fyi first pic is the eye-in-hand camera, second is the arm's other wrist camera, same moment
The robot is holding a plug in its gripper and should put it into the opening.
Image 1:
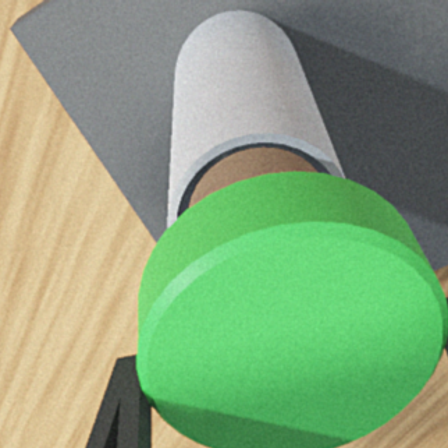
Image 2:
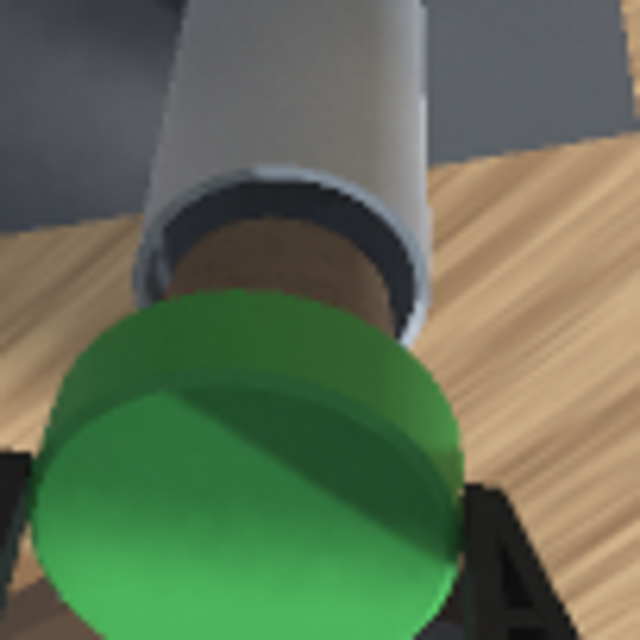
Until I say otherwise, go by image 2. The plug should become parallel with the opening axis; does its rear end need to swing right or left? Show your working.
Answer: Leading end at (278, 311)
30 mm back along its center line: (242, 530)
If it were straight, that would be at (257, 541)
The difference has a component of 15.7 px left
At about 12.42 px/mm, that's 15.7 / 12.42 = 1.3 mm
Its rear end leans asin(1.3 / 30) = 2° that way, so its leading end points right
Final answer: Right
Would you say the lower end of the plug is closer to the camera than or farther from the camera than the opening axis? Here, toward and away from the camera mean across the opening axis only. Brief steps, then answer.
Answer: Image 2: leading end at (278, 311), opening at (280, 290)
Image 1: leading end at (259, 217), opening at (260, 227)
Let g be the gap along the axis, d the offset away from image 2's camera, and s the offset to the right in image 2
s ≈ 0.0 mm
In image 2 it looks 2.0 mm out along the axis: 0.61 g + 0.79 d = 2.0
In image 1 it looks -1.3 mm out along the axis: 0.5 g - 0.87 d = -1.3
Solving: g = 0.8 mm, d = 1.9 mm
Final answer: Farther
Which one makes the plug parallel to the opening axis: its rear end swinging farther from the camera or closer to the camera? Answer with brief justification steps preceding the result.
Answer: If it were straight, the plug would be seen about 39° from end-on
It's seen about 37° from end-on
Its rear end leans 39 - 37 = 2° closer to the camera, so its leading end points farther from the camera
Final answer: Farther
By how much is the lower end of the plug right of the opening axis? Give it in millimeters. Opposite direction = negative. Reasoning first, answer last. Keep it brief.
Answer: Leading end at (278, 311), opening at (280, 290)
Gap along the axis ≈ 0.7 mm
Pushed straight in, it lands at (279, 306)
Its miss has a component of 0.1 px left
Scale that way ≈ 10.67 px/mm
Offset = 0.1 / 10.67 = 0.0 mm
Final answer: 0.0
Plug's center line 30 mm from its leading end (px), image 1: (292, 355)
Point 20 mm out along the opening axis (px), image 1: (273, 306)
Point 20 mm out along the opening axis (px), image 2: (267, 434)
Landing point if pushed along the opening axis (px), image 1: (258, 215)
